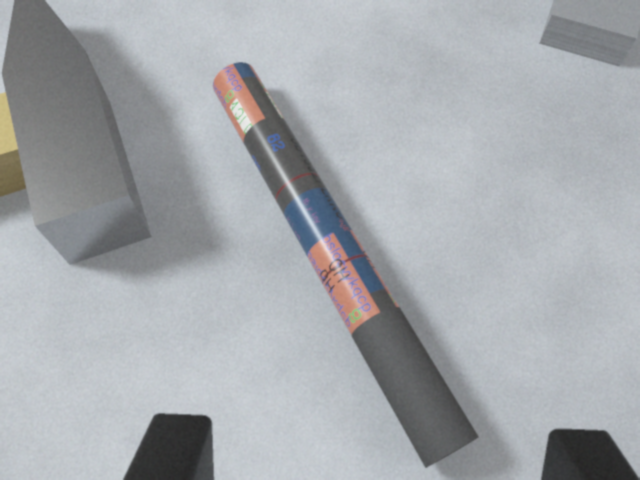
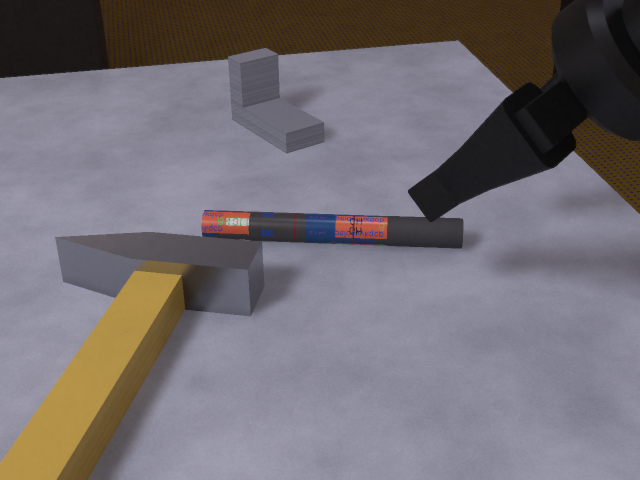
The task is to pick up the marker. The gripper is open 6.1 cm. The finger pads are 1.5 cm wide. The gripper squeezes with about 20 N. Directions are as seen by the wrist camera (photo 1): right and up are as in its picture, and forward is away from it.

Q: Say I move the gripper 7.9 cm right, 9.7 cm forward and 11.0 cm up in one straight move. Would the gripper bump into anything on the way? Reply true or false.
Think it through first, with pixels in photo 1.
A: Path of the gripper's tip: [377, 462] to [582, 40]
Height above the table: 5.5 cm to 1.7 cm
Nothing is in the way.
Answer: false

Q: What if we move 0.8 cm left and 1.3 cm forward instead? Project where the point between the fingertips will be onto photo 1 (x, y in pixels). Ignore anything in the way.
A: [334, 439]

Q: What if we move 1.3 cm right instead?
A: [446, 462]

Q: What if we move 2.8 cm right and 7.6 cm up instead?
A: [527, 52]

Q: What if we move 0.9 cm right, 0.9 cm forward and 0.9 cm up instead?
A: [416, 403]

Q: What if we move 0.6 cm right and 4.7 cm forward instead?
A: [382, 397]

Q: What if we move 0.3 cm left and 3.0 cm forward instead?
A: [353, 416]
